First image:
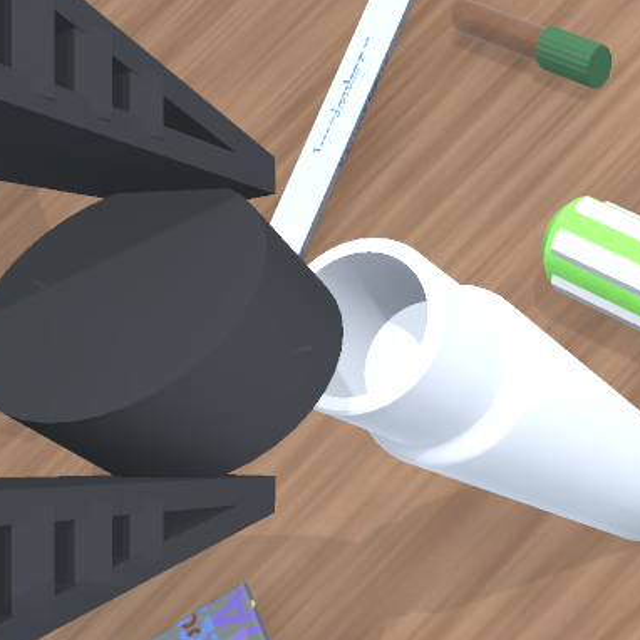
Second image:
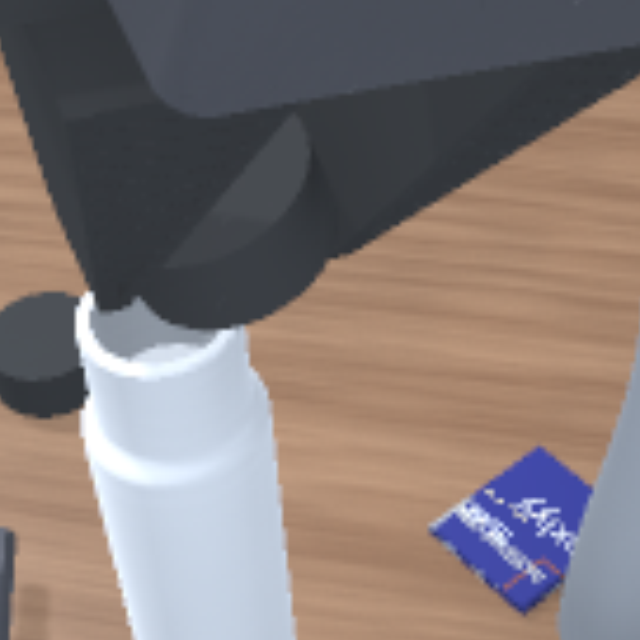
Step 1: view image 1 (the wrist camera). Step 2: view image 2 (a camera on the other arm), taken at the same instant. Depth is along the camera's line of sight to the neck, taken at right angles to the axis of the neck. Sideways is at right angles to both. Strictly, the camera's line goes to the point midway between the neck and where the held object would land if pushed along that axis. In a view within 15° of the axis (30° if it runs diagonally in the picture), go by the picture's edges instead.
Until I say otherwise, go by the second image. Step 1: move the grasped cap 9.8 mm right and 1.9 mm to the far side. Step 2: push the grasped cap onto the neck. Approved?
Not yet. That move goes the wrong way. Tilt the grasped cap's rear end 15° right and 5° to the far side, pivoting on its leading end. Move the grasped cap 9.8 mm left and 1.9 mm to the far side. Then guide it straight on.
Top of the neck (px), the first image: (355, 323)
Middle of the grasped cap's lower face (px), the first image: (216, 369)
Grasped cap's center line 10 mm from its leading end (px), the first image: (134, 303)
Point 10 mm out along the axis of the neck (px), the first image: (290, 286)
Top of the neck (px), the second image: (158, 312)
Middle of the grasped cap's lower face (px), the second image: (235, 242)
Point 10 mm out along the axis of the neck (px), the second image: (147, 250)
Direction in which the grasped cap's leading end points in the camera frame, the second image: [0.27, 0.58, 0.77]
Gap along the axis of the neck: 11.1 mm
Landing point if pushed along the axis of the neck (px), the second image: (242, 312)
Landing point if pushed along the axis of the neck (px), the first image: (298, 401)
